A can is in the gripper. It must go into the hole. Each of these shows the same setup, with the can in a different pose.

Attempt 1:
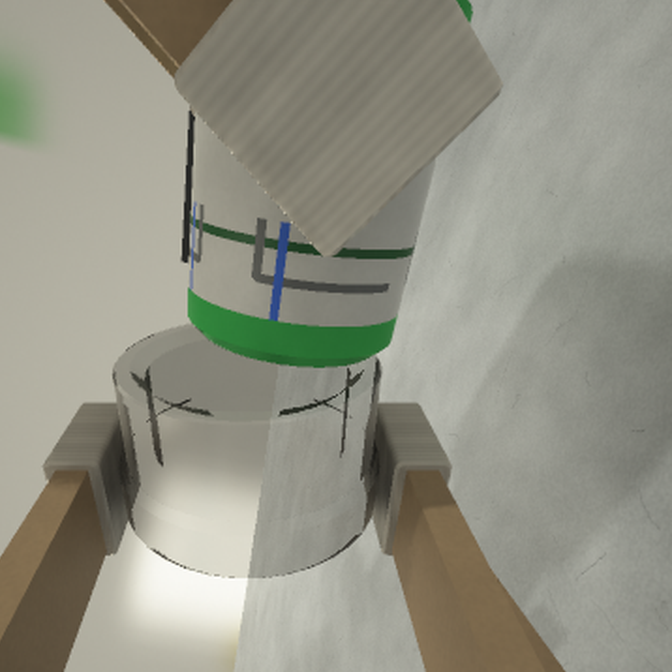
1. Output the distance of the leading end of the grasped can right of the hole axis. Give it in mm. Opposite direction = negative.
6.2
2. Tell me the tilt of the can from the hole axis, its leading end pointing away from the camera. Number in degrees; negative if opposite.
-1
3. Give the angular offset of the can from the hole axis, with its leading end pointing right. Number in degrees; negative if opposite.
-7

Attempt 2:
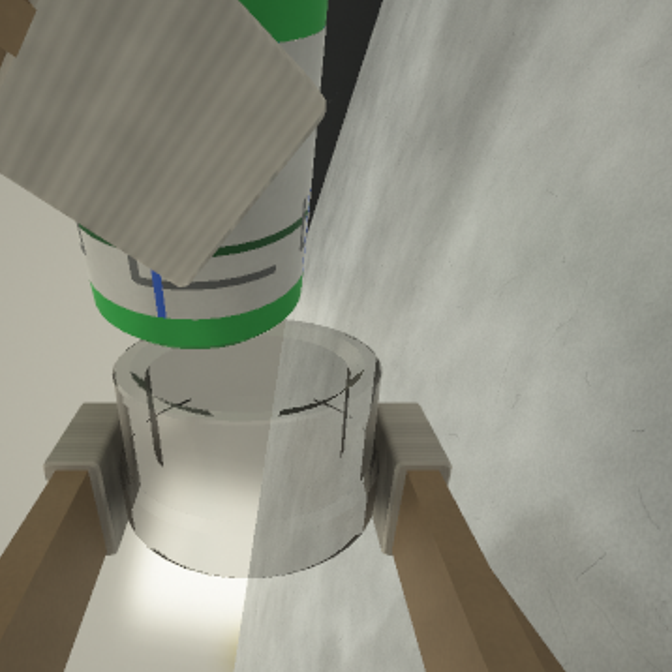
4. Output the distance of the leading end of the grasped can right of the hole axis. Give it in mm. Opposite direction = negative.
-7.0
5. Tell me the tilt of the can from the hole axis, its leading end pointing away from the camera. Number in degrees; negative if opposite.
17
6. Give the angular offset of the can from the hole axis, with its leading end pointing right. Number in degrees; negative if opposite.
0

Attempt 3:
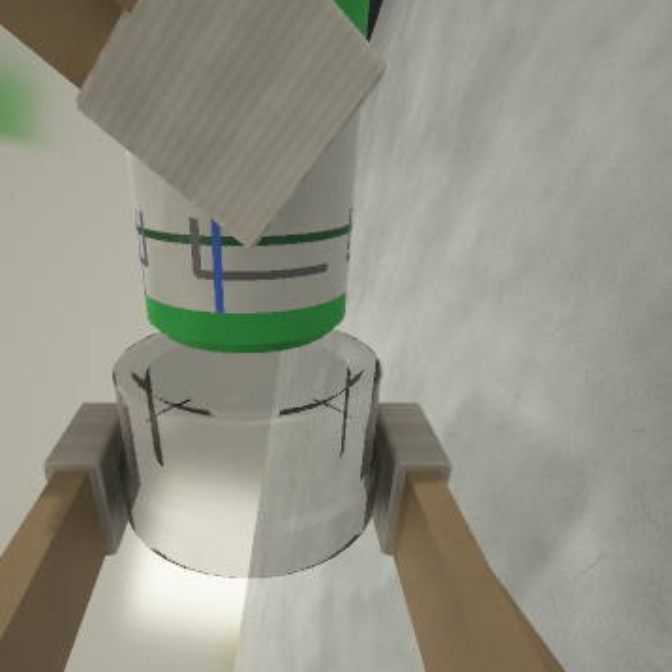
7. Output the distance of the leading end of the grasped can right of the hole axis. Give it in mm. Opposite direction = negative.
0.0
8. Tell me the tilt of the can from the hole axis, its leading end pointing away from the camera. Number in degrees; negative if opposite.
0
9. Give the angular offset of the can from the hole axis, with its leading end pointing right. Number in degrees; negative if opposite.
0

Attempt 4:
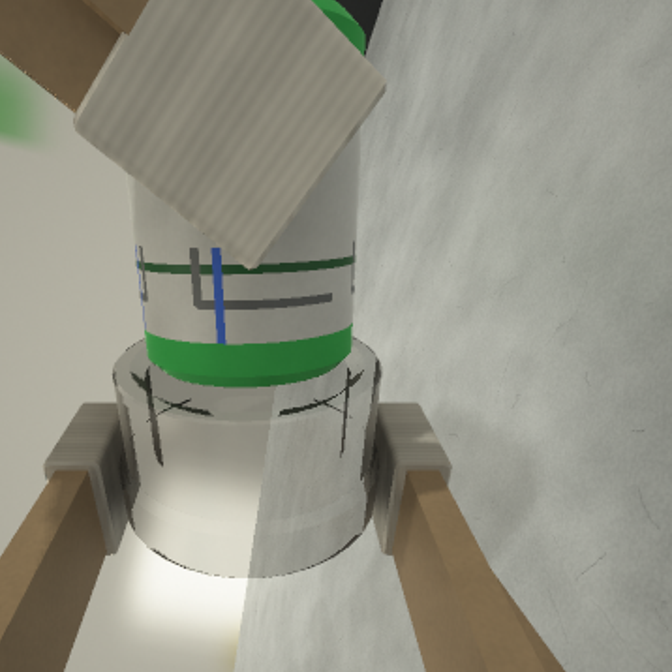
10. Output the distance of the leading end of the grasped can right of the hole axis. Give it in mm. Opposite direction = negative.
0.4
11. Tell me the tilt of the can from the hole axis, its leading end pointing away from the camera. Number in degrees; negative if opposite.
-7
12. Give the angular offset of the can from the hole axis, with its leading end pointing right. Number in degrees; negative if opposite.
1

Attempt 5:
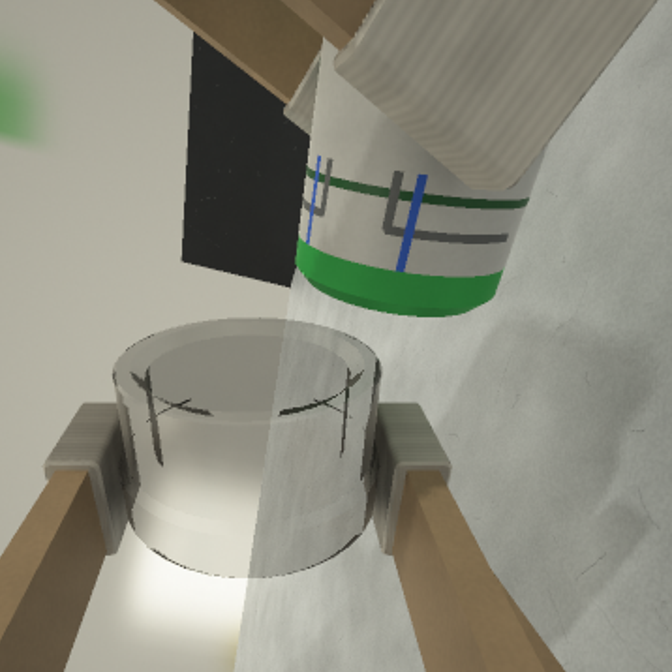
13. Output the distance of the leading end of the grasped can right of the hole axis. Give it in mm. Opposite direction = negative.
21.9
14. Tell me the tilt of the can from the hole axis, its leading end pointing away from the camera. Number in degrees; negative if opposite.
3
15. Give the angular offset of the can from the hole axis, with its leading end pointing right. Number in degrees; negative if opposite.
-6
